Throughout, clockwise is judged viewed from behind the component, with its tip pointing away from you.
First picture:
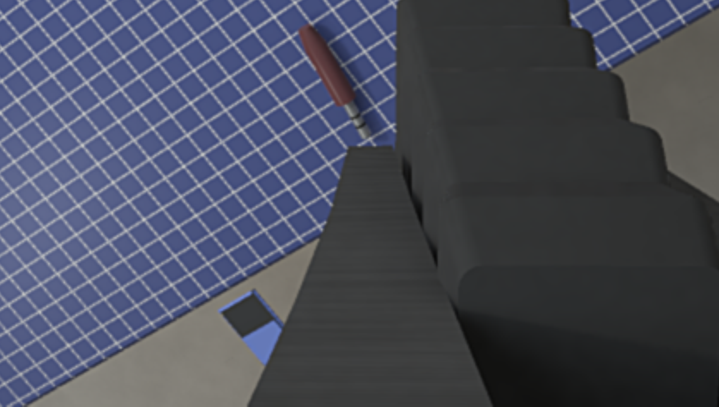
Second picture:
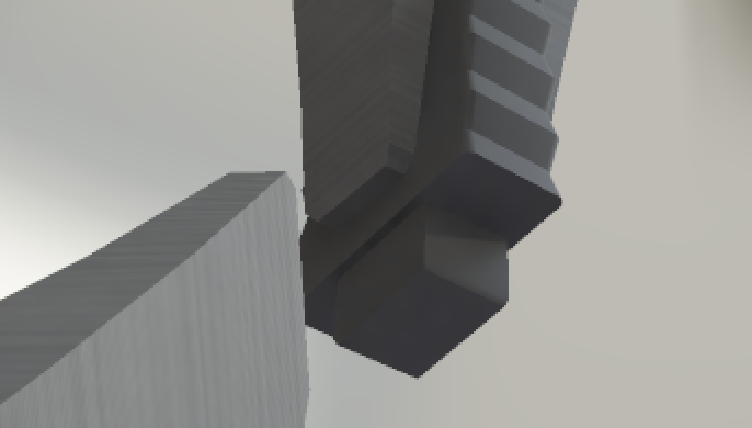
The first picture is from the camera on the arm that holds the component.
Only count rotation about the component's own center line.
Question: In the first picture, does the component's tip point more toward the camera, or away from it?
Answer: Away
